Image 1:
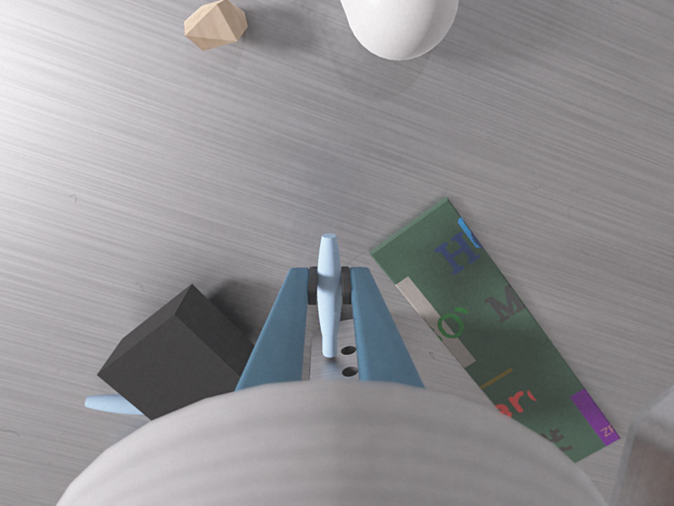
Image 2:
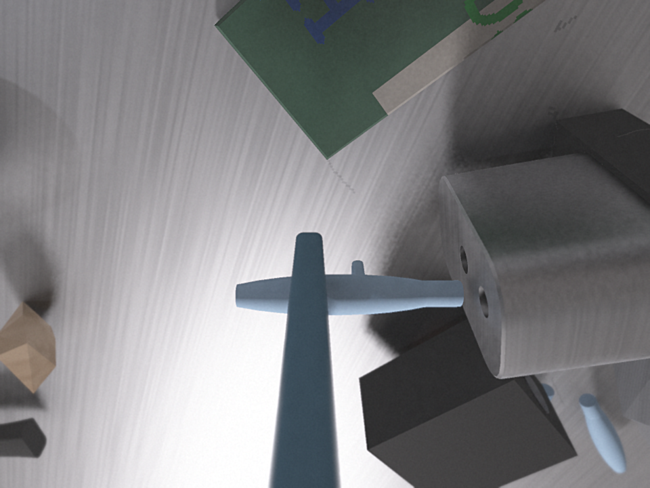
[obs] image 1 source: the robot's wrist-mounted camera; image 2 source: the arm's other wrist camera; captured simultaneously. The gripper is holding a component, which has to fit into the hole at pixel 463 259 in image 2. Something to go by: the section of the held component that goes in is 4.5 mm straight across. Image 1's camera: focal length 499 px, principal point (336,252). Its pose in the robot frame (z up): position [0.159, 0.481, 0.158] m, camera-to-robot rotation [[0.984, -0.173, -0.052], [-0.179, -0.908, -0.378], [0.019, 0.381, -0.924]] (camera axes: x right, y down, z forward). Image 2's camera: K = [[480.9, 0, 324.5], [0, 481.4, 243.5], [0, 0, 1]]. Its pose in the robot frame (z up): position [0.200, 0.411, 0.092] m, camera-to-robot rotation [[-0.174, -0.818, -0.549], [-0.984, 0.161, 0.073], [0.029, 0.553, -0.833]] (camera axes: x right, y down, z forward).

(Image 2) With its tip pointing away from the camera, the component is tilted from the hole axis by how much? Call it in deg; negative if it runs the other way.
6
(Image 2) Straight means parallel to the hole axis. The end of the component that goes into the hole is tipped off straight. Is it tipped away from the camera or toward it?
away
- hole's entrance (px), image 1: (348,350)
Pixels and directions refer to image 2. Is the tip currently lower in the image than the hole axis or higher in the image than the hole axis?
lower
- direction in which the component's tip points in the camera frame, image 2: [1.00, -0.01, 0.02]
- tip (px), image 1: (330,353)
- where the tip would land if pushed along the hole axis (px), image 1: (330,356)
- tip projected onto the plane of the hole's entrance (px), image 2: (467,292)
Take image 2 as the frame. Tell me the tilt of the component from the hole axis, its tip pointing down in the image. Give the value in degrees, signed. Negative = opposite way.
8
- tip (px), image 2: (460,293)
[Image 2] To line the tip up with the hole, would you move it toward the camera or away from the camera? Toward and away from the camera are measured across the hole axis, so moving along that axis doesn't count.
toward
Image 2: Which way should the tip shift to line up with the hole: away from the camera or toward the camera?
toward
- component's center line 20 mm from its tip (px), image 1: (329,295)
